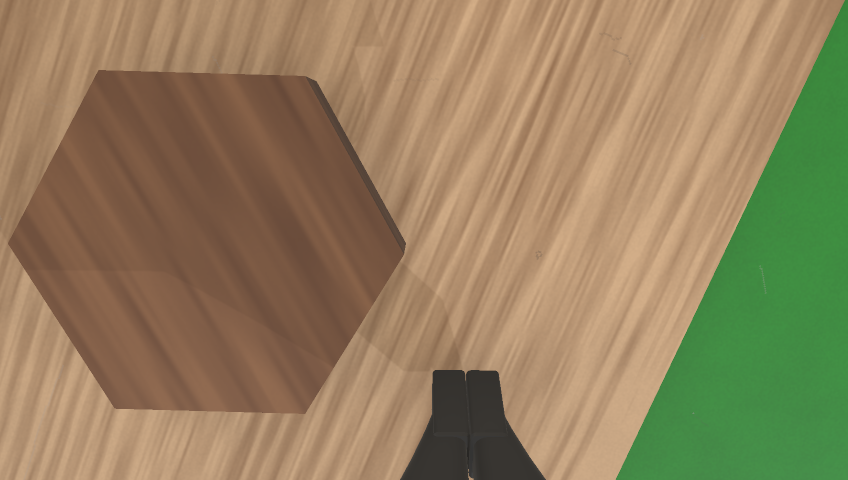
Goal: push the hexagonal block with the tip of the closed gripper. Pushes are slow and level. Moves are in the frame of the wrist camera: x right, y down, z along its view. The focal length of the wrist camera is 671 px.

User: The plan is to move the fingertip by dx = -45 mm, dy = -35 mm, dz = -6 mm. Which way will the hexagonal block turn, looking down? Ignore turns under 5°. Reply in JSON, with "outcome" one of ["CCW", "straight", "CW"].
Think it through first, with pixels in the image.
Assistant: The push goes from (464, 391) to (270, 242).
In the image, it goes mostly left.
The center of mass is at (216, 243).
The push's line passes above the center of mass.
Pushing left, above the center of mass, turns it counterclockwise.
Answer: {"outcome": "CCW"}

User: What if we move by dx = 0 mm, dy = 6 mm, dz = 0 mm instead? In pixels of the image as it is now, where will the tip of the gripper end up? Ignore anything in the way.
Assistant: (464, 417)

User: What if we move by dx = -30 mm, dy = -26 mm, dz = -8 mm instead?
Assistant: (333, 282)
